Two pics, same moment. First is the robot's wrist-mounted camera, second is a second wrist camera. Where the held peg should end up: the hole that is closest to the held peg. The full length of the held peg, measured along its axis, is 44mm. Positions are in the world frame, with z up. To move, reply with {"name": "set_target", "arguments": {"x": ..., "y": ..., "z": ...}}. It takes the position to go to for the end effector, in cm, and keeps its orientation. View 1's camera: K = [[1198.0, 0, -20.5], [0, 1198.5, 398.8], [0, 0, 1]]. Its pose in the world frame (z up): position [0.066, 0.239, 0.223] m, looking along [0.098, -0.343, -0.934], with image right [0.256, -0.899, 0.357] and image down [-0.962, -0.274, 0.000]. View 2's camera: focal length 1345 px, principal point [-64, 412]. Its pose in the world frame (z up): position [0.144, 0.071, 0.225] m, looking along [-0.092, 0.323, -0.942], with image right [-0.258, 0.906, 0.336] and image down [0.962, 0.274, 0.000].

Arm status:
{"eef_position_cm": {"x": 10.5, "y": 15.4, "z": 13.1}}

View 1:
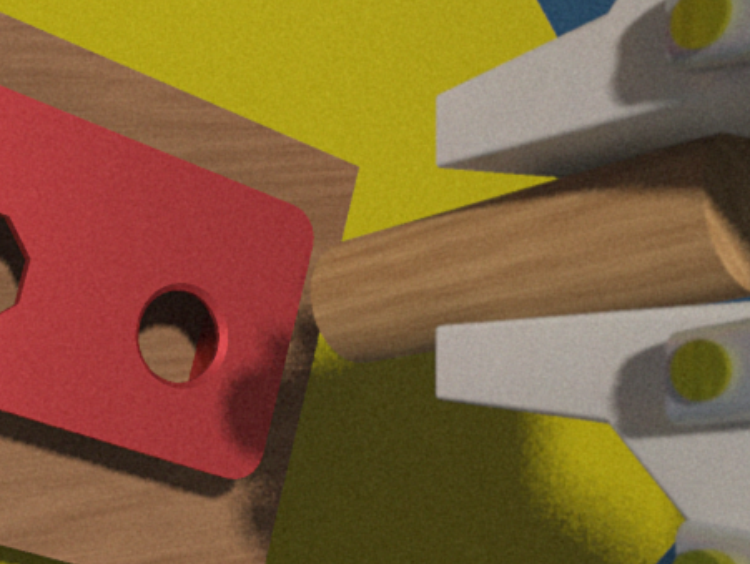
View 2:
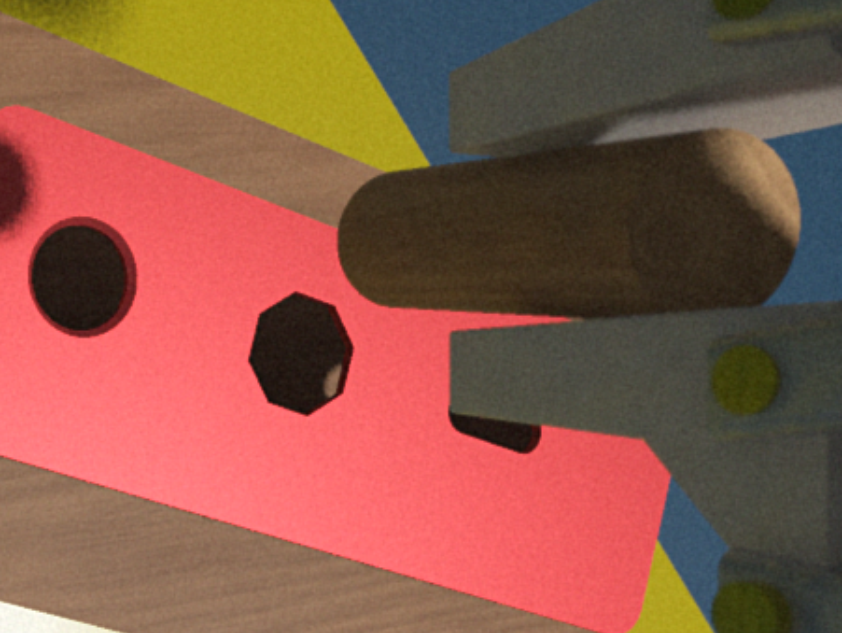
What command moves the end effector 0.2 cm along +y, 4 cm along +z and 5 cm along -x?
{"name": "set_target", "arguments": {"x": 5.5, "y": 15.6, "z": 17.1}}

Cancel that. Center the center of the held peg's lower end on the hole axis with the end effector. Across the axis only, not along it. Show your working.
Now at {"x": 10.5, "y": 15.4, "z": 13.1}
Move by {"x": 0.2, "y": -1.0, "z": 0.0}
x: 10.5 + 0.2 = 10.7
y: 15.4 - 1.0 = 14.4
z: 13.1 + 0.0 = 13.1
Answer: {"name": "set_target", "arguments": {"x": 10.7, "y": 14.4, "z": 13.1}}
